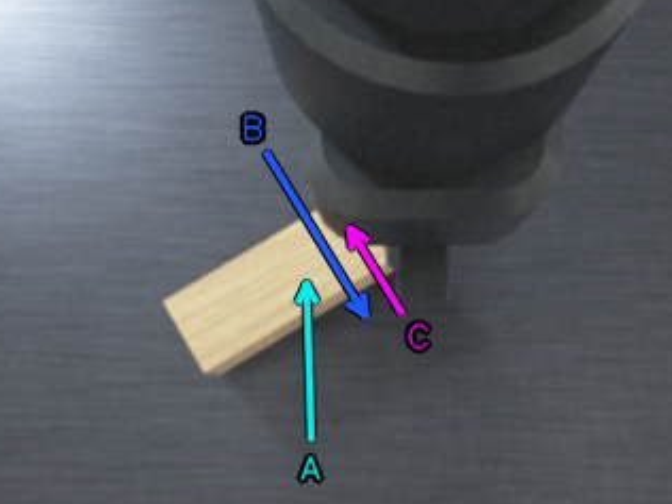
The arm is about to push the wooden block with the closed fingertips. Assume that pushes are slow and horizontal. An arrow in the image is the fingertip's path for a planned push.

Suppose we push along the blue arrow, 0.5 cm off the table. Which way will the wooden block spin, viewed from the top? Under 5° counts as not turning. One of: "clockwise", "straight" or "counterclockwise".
clockwise
